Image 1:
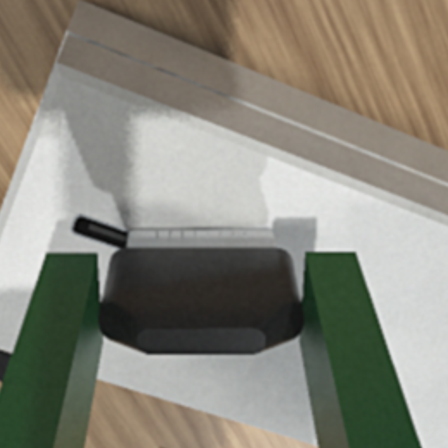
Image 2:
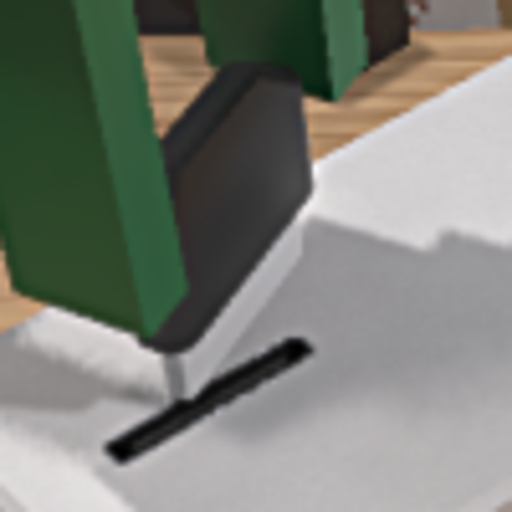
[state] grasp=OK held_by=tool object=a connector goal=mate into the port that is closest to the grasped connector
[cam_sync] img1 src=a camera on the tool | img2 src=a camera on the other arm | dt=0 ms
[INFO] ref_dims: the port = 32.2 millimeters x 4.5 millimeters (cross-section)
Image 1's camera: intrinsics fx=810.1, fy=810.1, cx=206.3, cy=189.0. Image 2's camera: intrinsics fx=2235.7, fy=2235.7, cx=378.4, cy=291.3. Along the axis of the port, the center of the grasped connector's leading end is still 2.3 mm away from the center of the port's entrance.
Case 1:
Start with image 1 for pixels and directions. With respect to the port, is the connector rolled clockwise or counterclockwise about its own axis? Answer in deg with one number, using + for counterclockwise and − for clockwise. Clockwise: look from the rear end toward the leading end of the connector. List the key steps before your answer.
Across its leading end, its midline runs from [128, 238] to [273, 237]
Matched to the port, that would run from [133, 212] to [266, 262]
So it's rolled about 23° counterclockwise
So: 23
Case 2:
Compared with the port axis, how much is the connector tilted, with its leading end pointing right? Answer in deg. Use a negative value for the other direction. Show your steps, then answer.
Leading end at [201, 237]
30 mm back along its center line: [201, 317]
If it were straight, that would be at [209, 316]
The difference has a component of 8.0 px left
At about 5.39 px/mm, that's 8.0 / 5.39 = 1.5 mm
Its rear end leans asin(1.5 / 30) = 3° that way, so its leading end points right
So: 3
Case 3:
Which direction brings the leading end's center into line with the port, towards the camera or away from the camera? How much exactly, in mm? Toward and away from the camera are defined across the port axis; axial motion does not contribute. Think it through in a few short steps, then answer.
Image 1: leading end at [201, 237], port at [143, 246]
Image 2: leading end at [237, 319], port at [210, 398]
Let g be the gap along the axis, d the offset away from image 1's camera, and s the offset to the right in image 1
s ≈ 12.9 mm
In image 1 it looks -2.3 mm out along the axis: 0.49 g + 0.87 d - 0.06 s = -2.3
In image 2 it looks 10.1 mm out along the axis: 0.71 g - 0.43 d + 0.56 s = 10.1
Solving: g = 2.2 mm, d = -3.0 mm
So: Away, 3.0 mm
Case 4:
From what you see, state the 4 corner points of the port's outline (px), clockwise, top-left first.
[77, 214], [213, 261], [205, 278], [70, 231]
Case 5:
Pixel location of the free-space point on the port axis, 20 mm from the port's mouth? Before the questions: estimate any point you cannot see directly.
[141, 296]
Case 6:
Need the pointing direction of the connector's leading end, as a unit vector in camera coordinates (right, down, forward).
[-0.01, -0.44, 0.90]
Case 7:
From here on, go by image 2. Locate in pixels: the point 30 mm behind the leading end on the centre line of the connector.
[209, 159]
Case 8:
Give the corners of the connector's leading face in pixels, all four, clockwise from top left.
[281, 242], [306, 250], [190, 402], [164, 393]
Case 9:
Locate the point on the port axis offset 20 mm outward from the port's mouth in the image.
[193, 290]
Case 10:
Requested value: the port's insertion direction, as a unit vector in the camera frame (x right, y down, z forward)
[0.06, 0.73, 0.68]
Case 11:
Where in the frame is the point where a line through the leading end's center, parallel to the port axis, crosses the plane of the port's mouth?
[239, 331]
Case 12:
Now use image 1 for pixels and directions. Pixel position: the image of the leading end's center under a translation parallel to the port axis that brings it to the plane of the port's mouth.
[200, 233]
